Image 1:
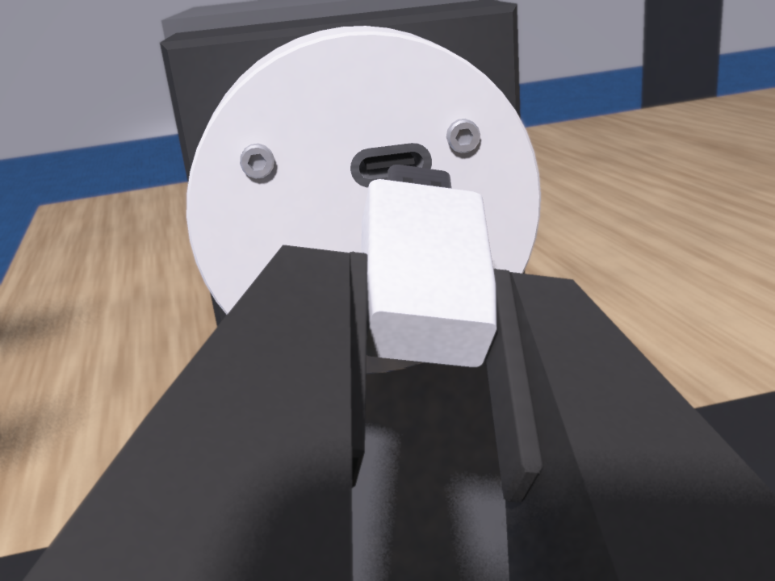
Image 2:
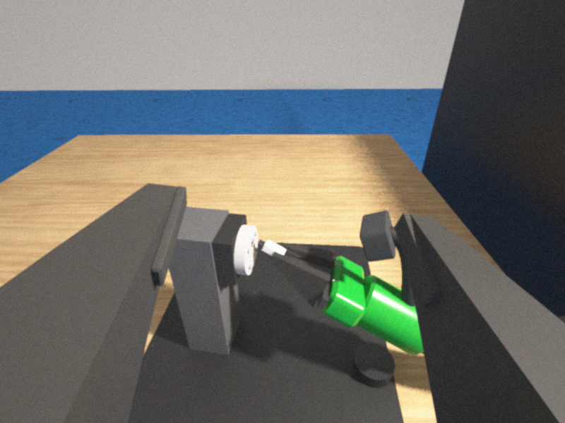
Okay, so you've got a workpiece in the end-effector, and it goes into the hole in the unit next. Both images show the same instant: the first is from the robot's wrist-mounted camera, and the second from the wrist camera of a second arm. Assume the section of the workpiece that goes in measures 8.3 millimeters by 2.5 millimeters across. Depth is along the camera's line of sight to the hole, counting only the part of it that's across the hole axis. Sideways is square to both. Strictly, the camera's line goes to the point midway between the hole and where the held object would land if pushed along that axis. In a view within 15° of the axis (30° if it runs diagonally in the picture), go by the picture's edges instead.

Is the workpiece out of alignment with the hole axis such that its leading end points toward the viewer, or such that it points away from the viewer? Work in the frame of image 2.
toward
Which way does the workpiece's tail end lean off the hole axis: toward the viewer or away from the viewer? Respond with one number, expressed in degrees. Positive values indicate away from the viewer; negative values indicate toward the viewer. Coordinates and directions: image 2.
+8
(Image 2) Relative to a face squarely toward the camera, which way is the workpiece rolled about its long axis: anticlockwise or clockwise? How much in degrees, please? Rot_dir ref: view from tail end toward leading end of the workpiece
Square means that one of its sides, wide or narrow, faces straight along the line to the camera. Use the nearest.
Unclear from this view: probably between 11° anticlockwise and 68° anticlockwise. I'd look again from closer, or from another side.
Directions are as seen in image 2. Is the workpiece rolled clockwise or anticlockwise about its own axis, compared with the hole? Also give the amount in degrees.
clockwise, 14°
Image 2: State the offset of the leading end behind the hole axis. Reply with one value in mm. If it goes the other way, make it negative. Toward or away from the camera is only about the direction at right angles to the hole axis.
+2
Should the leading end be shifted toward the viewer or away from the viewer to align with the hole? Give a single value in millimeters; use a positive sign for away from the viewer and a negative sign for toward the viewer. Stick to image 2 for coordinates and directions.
-2
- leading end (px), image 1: [419, 174]
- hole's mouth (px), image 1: [391, 165]
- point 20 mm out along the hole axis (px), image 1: [413, 206]
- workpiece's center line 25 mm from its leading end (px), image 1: [427, 315]
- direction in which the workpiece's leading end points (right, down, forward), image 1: [-0.01, -0.71, 0.70]
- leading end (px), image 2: [258, 241]
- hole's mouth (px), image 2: [252, 242]
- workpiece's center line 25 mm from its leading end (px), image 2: [280, 253]
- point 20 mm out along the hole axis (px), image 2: [271, 244]
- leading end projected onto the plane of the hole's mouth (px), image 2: [253, 240]
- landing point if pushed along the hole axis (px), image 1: [412, 163]
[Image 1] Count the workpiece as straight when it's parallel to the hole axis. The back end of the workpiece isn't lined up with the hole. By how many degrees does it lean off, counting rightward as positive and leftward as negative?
-17°
